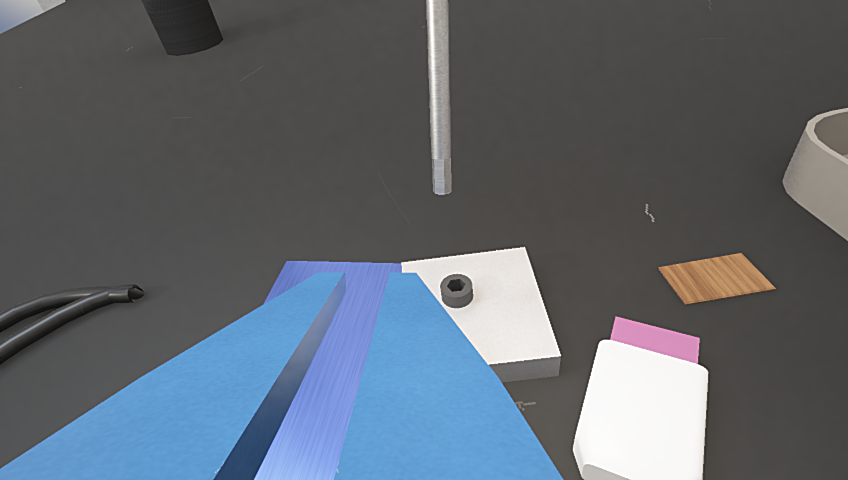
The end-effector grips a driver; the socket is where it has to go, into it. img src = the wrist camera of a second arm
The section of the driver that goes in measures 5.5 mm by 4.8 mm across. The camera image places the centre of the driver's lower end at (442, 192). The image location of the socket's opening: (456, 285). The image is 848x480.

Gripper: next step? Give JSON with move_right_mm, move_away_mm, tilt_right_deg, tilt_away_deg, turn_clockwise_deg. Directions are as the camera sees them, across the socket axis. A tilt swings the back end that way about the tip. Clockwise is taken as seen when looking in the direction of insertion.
{"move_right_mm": 1.1, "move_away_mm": -4.3, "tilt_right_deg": -5, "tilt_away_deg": -20, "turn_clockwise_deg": -19}
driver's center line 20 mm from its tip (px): (440, 120)
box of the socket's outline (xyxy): [447, 278, 465, 291]
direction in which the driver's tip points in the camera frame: [0.04, 0.94, 0.34]
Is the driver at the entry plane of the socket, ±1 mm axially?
no
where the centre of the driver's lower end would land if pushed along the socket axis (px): (451, 276)
